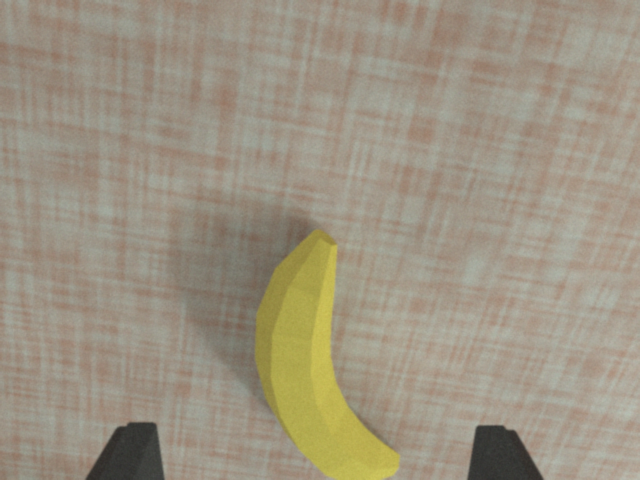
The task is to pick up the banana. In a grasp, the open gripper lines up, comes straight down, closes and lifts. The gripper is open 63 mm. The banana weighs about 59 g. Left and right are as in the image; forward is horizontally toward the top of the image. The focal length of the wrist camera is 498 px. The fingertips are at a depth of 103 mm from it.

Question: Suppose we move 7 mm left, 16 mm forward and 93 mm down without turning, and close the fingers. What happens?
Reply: A finger catches its edge, and pushes it aside.

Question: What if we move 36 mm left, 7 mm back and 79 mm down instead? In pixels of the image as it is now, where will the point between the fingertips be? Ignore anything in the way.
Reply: [217, 300]
